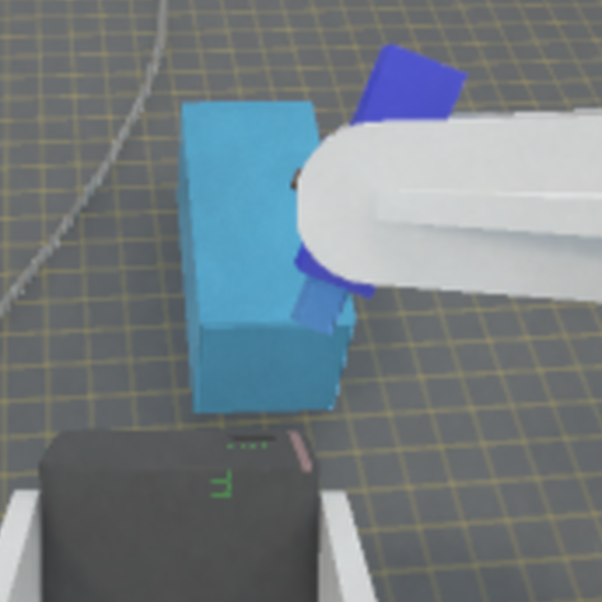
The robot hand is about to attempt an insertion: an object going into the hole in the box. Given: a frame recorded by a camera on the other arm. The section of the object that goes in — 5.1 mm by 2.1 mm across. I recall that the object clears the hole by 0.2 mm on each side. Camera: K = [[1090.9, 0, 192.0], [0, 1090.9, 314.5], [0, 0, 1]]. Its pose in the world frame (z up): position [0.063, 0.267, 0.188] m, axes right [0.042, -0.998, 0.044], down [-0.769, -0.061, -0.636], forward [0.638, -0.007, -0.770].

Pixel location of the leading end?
(311, 327)
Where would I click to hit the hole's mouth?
(253, 438)
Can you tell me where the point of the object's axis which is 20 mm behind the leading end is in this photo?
(383, 155)
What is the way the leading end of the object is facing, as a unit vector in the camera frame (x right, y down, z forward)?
[-0.36, 0.91, 0.19]
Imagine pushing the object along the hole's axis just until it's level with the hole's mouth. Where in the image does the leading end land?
(310, 438)
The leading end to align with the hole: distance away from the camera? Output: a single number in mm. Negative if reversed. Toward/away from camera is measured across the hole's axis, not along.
-1
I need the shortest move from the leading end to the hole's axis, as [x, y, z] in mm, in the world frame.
[-0.3, 6.3, -0.2]
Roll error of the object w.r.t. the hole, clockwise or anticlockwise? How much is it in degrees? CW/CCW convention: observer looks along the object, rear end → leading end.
Unclear from this view: probably between 26 deg clockwise and 9 deg anticlockwise. I'd look again from closer, or from another side.
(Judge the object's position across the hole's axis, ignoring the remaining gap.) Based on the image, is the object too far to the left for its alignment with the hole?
No
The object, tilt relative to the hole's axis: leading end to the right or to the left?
left
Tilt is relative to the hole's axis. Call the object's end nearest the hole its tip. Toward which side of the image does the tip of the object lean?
Left
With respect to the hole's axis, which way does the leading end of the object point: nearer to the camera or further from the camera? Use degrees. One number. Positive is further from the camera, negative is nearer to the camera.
4
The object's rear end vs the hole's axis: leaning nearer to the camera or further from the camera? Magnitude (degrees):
nearer, 4 deg
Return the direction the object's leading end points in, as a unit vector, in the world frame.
[-0.59, 0.30, -0.75]
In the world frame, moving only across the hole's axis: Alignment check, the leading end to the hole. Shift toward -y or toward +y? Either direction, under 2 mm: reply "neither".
+y
